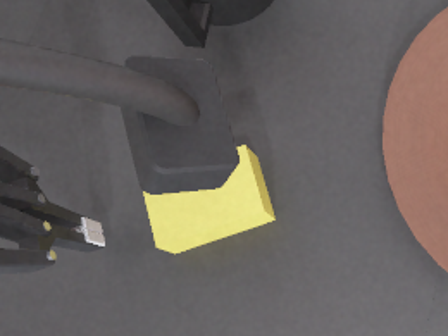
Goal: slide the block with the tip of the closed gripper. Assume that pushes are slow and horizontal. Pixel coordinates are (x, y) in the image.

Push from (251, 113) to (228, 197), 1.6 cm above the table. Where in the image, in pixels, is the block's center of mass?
(209, 199)

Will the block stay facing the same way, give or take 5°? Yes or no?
No
